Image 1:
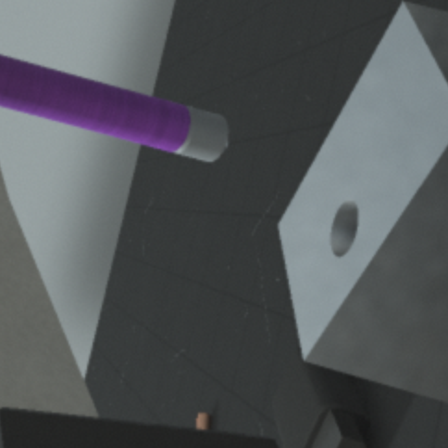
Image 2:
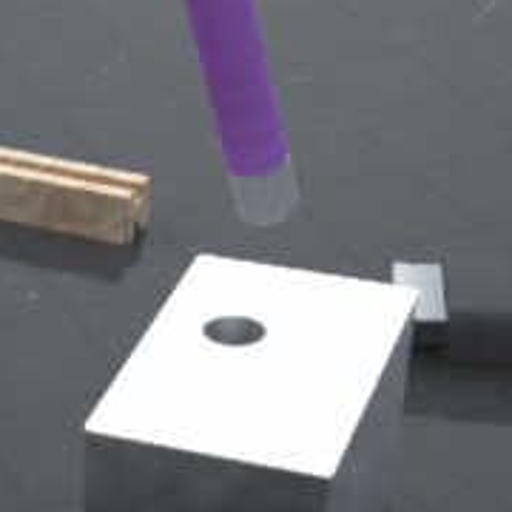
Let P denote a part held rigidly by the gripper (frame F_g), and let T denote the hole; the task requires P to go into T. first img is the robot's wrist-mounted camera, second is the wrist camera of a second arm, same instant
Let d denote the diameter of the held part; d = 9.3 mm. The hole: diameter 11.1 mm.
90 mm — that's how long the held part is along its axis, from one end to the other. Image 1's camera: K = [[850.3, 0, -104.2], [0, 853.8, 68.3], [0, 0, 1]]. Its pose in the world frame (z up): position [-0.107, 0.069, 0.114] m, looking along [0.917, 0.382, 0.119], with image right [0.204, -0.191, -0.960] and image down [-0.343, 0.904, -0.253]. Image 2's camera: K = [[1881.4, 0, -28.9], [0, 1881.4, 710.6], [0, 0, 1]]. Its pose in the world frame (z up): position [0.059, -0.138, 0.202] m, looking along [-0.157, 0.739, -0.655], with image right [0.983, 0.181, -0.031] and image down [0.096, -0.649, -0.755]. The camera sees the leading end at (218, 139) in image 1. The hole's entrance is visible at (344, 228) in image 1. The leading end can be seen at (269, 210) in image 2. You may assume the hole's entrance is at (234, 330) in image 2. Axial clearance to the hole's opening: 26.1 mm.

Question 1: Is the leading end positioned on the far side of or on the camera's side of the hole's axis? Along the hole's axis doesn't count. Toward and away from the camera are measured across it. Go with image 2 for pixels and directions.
camera's side
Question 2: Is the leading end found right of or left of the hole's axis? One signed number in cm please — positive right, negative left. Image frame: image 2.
0.42
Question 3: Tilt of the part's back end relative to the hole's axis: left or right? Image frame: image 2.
left
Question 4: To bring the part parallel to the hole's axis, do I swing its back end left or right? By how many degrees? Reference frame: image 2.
right, 16°
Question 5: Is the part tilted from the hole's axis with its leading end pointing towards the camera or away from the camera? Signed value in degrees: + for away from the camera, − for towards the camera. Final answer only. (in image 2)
6
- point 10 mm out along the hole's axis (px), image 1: (290, 213)
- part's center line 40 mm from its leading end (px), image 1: (26, 87)
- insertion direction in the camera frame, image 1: [0.96, 0.25, -0.12]
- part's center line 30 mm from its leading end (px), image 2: (225, 30)
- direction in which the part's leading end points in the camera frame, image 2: [0.31, 0.67, 0.67]
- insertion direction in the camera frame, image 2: [0.03, 0.75, 0.66]
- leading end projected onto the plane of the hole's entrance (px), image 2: (258, 360)
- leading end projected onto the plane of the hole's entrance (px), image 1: (356, 175)
